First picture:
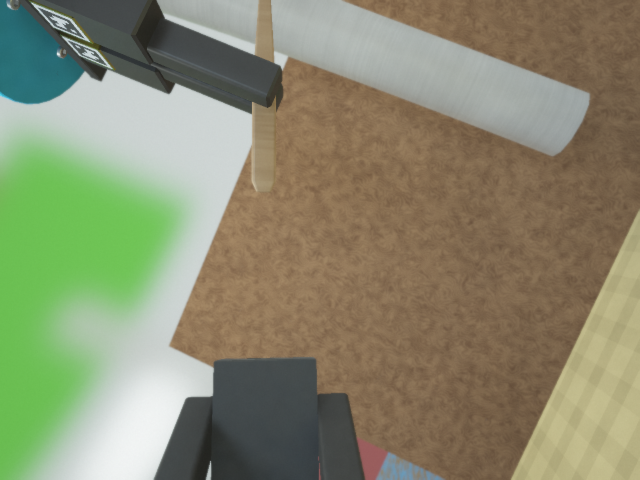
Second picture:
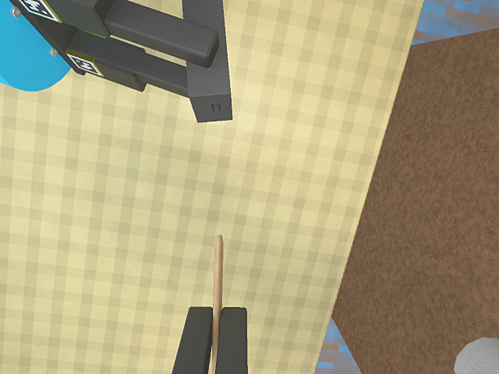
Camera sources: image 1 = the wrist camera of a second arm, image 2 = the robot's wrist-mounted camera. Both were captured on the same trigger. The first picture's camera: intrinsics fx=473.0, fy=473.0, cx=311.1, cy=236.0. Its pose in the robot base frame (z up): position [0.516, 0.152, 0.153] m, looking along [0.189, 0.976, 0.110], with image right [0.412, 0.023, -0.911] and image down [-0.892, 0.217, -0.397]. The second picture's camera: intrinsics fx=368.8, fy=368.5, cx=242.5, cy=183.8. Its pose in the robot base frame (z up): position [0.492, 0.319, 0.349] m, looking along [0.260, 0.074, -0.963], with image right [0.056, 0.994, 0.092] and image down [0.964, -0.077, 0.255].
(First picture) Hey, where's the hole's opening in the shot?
(260, 358)
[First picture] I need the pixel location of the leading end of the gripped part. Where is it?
(263, 191)
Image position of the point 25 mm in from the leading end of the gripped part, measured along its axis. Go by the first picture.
(263, 126)
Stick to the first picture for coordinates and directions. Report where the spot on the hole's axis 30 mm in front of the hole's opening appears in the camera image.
(260, 273)
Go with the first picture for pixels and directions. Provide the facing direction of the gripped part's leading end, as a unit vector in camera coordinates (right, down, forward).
[0.01, 0.99, -0.11]
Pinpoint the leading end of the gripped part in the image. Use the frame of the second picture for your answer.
(219, 235)
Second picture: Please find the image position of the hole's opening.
(216, 107)
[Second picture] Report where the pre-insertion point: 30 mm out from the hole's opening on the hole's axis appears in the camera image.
(221, 169)
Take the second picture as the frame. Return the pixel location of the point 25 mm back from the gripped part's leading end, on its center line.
(217, 292)
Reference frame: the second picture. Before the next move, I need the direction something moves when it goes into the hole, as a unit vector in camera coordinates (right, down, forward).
[-0.09, -0.98, 0.18]
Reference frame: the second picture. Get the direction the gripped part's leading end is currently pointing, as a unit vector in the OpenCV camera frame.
[0.02, -0.99, 0.17]
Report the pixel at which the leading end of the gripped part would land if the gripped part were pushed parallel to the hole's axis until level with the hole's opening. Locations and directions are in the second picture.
(209, 109)
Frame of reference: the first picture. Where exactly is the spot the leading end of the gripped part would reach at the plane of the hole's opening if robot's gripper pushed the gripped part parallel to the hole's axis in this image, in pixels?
(263, 358)
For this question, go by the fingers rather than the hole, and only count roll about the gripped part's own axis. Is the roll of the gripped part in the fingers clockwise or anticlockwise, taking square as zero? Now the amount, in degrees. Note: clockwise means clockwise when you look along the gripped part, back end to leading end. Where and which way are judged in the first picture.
7 degrees anticlockwise
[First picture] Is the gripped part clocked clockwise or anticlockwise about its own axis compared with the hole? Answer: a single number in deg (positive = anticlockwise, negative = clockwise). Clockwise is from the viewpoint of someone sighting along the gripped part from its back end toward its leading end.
7
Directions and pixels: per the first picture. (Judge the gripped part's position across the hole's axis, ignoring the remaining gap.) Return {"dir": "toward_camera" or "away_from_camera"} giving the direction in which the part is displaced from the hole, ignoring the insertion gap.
{"dir": "toward_camera"}
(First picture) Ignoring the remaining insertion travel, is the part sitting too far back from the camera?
No.
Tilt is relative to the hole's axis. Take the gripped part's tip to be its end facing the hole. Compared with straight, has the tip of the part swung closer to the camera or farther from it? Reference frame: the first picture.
farther
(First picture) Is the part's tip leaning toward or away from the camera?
It's leaning away from the camera.
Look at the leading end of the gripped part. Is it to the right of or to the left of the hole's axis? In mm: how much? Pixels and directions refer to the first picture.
1.0 mm right
